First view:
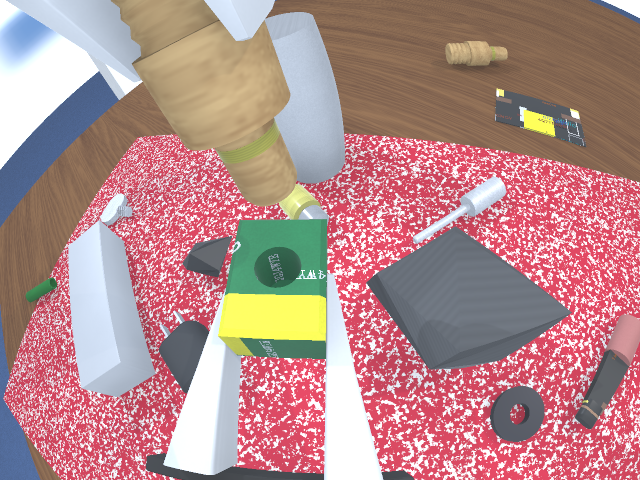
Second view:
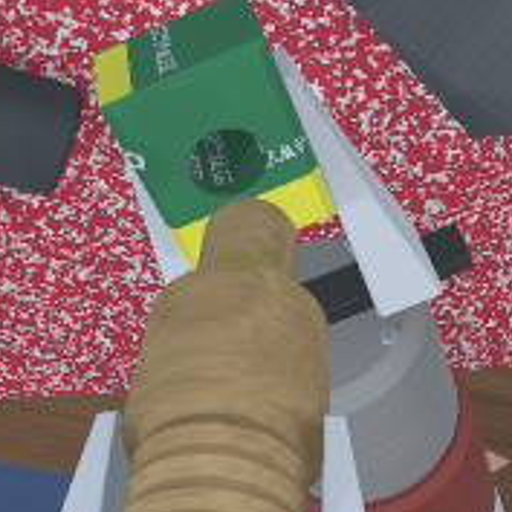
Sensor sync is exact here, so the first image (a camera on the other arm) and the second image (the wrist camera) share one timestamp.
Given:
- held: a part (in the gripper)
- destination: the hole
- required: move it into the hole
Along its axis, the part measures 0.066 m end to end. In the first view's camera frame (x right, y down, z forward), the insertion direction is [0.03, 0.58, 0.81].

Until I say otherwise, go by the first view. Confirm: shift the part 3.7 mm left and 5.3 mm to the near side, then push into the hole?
No. Tilt the part's back end 13 degrees right and 8 degrees to the near side, pivoting on its tip. Then make that move, and slide it straight in.

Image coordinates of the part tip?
(272, 188)

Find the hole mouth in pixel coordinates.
(277, 266)

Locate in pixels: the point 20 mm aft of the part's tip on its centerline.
(240, 126)

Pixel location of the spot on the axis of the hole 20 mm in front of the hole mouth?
(267, 229)

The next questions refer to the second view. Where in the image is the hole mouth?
(227, 162)

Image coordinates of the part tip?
(252, 229)

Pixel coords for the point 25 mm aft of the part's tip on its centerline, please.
(237, 339)

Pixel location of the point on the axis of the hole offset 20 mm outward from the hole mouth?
(244, 225)

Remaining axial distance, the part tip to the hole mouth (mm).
29.6 mm

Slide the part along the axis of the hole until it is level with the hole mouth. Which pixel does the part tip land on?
(225, 134)

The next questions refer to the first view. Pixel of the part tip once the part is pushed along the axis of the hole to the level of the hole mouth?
(285, 250)
